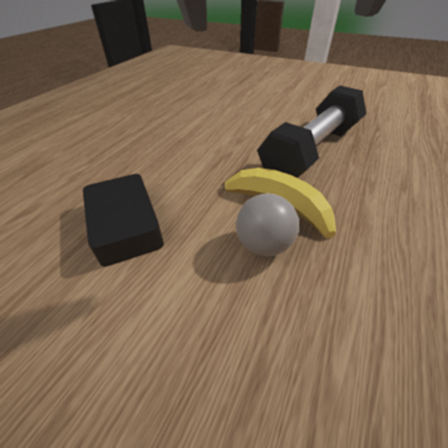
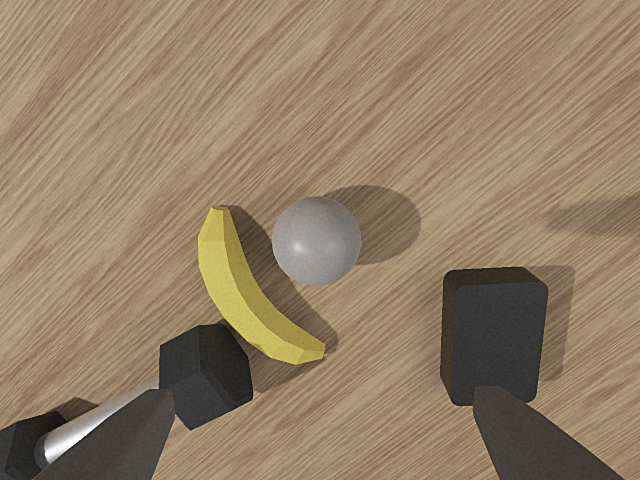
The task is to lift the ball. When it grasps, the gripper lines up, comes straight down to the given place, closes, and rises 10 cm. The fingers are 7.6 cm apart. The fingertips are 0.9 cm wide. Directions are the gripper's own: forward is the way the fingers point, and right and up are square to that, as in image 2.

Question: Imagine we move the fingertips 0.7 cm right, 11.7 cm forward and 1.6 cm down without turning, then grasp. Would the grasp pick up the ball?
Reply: No.

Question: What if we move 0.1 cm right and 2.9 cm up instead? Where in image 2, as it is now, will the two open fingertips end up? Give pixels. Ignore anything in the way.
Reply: (165, 299) and (491, 295)

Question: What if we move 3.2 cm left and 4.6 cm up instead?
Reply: (8, 231) and (351, 227)

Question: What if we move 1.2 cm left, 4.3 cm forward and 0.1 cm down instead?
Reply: (179, 324) and (396, 322)

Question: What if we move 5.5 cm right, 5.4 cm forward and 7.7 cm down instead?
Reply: (365, 466) and (542, 464)

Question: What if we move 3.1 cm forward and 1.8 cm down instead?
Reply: (210, 384) and (436, 382)

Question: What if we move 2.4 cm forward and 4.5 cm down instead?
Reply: (212, 464) and (436, 462)

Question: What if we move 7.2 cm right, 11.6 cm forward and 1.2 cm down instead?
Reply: (386, 273) and (532, 271)

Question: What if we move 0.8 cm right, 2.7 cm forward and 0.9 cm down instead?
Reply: (228, 369) and (466, 367)
